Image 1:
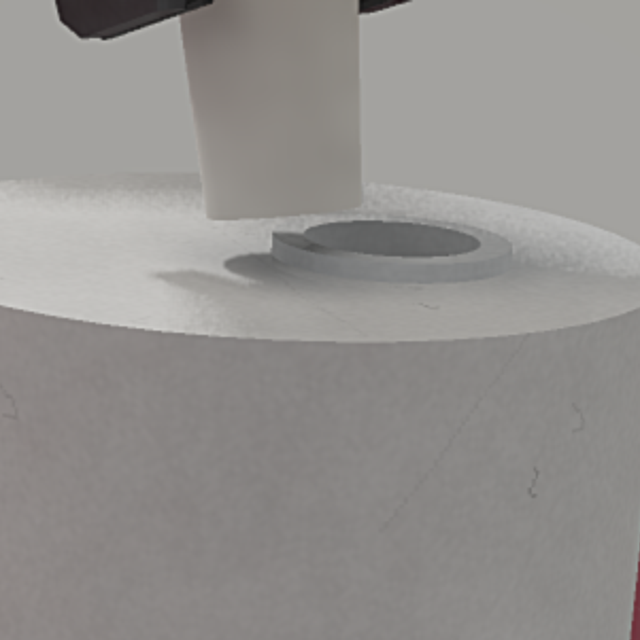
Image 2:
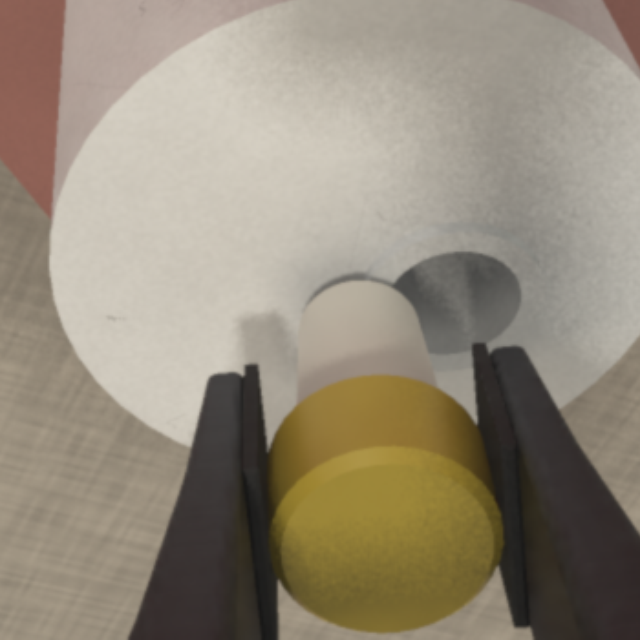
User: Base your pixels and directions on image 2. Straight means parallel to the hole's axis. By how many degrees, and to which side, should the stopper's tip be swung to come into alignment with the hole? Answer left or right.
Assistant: 2 degrees, left
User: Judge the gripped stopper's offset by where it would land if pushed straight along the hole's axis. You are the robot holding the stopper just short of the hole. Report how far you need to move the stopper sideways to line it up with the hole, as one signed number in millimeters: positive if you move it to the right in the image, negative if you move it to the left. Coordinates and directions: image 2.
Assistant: +10.4 mm
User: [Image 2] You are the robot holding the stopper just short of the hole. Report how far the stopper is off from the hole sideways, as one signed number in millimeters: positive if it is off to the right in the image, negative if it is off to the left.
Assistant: -10.4 mm
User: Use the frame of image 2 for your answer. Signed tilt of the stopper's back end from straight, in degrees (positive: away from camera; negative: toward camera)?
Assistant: -10°
